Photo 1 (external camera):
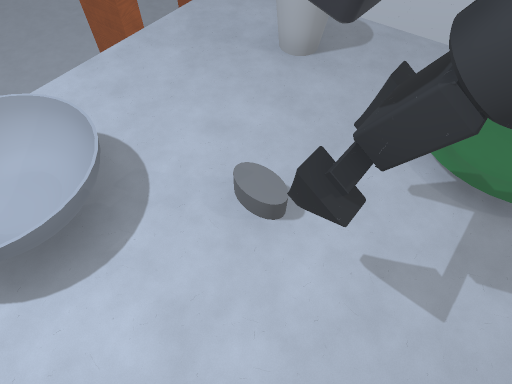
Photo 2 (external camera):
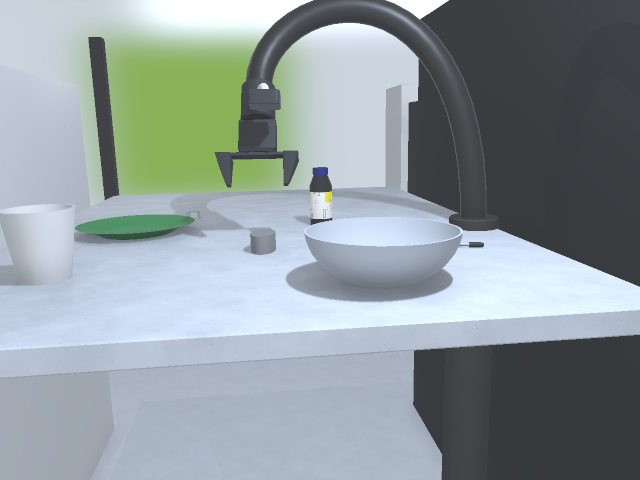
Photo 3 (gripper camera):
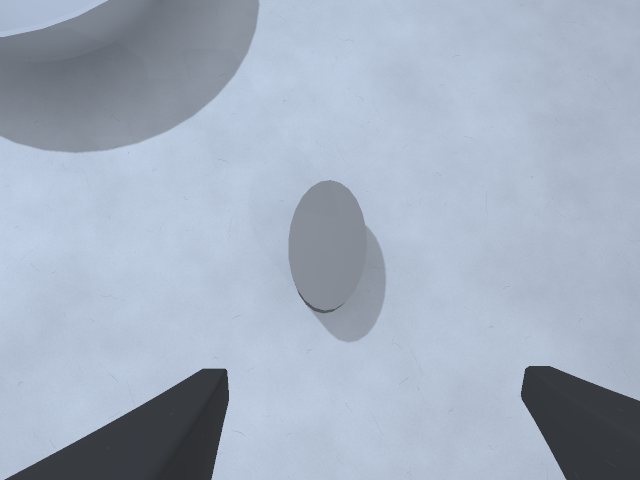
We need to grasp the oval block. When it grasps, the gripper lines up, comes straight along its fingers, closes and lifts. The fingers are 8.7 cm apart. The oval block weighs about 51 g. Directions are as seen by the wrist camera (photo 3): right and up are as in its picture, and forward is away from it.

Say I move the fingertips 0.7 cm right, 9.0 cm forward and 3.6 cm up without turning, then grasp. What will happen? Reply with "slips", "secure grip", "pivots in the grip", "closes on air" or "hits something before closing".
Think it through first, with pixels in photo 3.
Open fingertips: (281, 252) and (448, 252)
Their height above the table: 1.8 cm
Way in: clear.
The fingers overlap it by 1.6 cm from their tips.
Width at the pads: 3.8 cm
Once gripped, the pads press on it head-on.
Weight: about 51 g
Center of mass: (326, 248)
The pads can hold that.
Answer: secure grip

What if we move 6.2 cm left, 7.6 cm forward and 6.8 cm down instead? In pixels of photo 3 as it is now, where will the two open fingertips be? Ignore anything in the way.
(136, 467) and (315, 465)

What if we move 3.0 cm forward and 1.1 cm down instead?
(247, 383) and (481, 382)

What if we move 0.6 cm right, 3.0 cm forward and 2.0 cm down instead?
(262, 407) and (496, 405)

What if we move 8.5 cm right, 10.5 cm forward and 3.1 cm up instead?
(424, 259) and (578, 259)

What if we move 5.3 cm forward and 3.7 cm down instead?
(257, 425) and (459, 423)

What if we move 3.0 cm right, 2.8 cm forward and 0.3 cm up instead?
(328, 346) and (564, 344)
